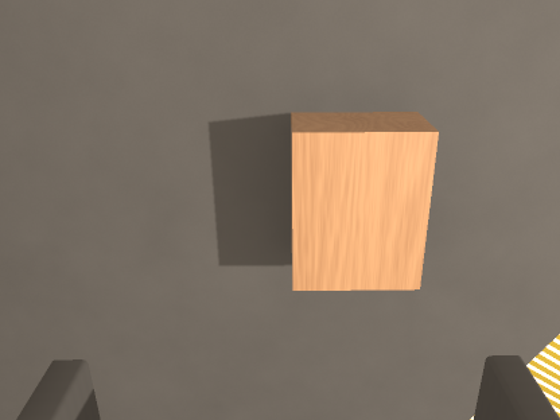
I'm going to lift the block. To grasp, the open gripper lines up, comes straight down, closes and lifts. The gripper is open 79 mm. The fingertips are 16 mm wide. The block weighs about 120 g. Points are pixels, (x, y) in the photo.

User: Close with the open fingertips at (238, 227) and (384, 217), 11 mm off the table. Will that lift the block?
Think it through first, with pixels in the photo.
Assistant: Way in: a finger hits the block at (396, 257).
Answer: No
